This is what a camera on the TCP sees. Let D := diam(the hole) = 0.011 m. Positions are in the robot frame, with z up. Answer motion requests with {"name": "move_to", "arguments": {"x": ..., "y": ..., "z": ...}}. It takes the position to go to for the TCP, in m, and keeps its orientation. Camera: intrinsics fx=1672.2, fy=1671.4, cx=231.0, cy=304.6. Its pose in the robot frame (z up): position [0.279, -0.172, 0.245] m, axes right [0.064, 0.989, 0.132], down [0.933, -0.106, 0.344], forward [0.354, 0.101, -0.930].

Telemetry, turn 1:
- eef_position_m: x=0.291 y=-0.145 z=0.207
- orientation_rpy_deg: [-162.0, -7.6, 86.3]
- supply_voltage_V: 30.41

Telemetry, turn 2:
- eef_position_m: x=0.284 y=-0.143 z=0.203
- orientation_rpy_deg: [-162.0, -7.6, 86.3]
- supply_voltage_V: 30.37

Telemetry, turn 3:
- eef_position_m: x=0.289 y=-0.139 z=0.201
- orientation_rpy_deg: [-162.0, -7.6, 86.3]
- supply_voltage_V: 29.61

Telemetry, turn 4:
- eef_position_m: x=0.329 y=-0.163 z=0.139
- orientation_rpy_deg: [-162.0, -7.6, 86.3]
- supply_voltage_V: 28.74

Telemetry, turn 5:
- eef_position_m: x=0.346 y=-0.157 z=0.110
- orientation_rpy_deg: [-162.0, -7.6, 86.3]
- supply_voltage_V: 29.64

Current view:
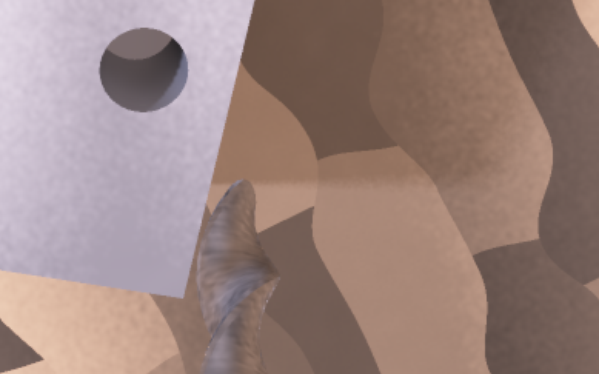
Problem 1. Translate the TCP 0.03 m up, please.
{"name": "move_to", "arguments": {"x": 0.346, "y": -0.157, "z": 0.140}}
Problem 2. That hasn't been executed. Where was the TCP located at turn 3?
x=0.289 y=-0.139 z=0.201
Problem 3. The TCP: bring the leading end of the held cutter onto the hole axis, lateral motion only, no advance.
{"name": "move_to", "arguments": {"x": 0.339, "y": -0.165, "z": 0.111}}
